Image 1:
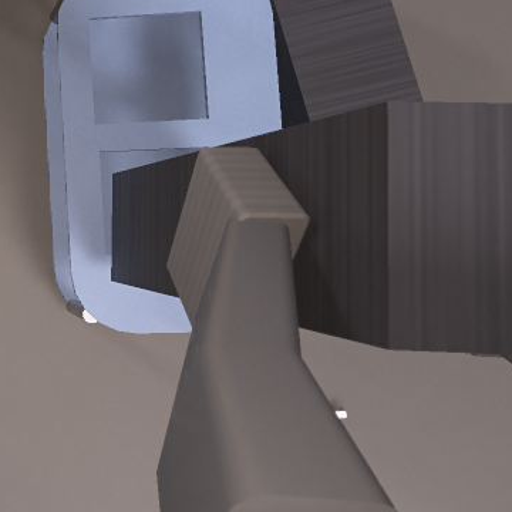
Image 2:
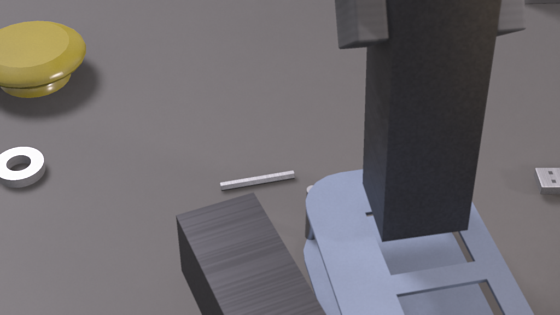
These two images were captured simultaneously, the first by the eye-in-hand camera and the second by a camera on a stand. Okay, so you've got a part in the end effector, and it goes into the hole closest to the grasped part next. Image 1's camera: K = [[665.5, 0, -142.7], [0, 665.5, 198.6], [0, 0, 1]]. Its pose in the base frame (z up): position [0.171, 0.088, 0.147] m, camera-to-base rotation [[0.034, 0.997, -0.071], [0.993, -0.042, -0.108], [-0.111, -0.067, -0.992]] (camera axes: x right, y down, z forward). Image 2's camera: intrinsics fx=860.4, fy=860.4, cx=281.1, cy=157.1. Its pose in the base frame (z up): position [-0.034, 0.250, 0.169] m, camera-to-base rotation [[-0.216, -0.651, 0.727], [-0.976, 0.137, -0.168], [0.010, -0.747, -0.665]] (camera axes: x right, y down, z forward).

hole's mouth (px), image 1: (156, 201)
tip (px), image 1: (167, 228)
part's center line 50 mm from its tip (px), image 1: (263, 228)
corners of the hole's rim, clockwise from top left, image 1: (99, 151), (207, 146), (215, 252), (105, 255)
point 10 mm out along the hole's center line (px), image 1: (168, 198)
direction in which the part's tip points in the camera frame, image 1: [0.07, 0.05, 1.00]
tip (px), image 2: (413, 205)
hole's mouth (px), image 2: (418, 236)
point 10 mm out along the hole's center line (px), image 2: (422, 216)
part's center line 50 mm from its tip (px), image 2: (423, 93)
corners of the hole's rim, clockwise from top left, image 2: (364, 212), (444, 200), (475, 261), (390, 275)
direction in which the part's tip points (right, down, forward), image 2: [0.04, 0.75, 0.65]
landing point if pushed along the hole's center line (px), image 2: (411, 219)
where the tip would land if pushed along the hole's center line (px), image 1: (158, 229)
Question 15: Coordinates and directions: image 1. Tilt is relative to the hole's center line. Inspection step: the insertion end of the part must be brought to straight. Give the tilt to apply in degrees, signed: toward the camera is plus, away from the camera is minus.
-2°
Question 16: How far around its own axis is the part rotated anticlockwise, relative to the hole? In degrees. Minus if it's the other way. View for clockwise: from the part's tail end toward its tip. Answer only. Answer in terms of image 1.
-4
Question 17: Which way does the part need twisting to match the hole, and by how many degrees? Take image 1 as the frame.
Counterclockwise, 4°
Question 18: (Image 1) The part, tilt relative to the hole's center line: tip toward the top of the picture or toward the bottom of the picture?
up
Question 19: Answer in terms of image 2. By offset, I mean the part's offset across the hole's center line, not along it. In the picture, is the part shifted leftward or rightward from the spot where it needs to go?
It's shifted leftward.
